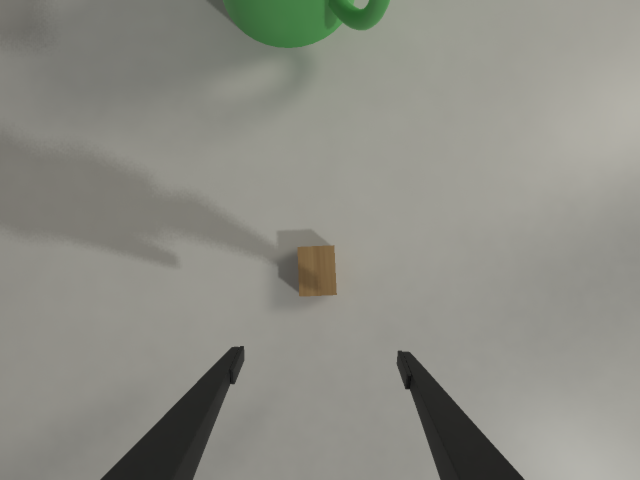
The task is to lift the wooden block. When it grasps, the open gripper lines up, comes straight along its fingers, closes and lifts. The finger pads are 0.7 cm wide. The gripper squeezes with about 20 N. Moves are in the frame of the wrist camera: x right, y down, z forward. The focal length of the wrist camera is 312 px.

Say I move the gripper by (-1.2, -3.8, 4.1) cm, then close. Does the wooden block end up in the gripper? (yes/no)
no

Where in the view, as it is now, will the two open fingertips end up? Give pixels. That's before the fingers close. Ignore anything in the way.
(240, 257) and (356, 260)

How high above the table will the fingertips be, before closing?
1.8 cm
